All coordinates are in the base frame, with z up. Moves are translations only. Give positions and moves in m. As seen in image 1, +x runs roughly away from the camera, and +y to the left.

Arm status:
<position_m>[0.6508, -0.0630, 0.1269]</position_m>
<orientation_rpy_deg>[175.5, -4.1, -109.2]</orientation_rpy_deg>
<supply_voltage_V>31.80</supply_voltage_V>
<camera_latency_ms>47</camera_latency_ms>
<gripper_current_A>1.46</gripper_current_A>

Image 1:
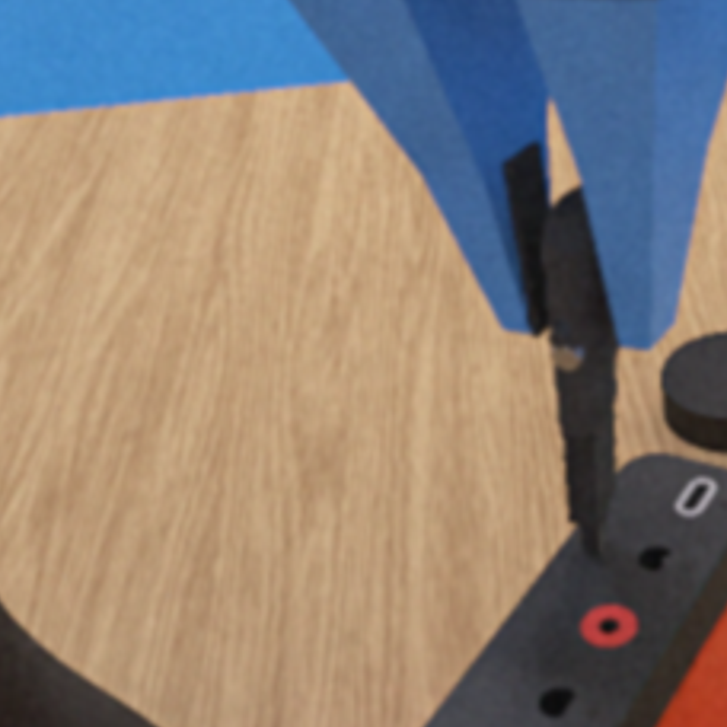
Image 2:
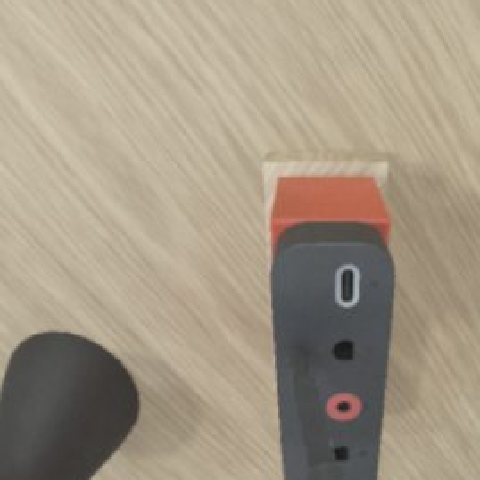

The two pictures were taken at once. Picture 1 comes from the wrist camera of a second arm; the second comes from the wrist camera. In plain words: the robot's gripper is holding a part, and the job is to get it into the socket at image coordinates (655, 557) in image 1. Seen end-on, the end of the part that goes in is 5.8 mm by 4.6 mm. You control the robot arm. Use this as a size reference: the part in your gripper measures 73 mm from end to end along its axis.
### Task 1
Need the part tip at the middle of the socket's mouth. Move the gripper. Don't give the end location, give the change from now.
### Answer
[-0.0030, -0.0114, -0.0007]
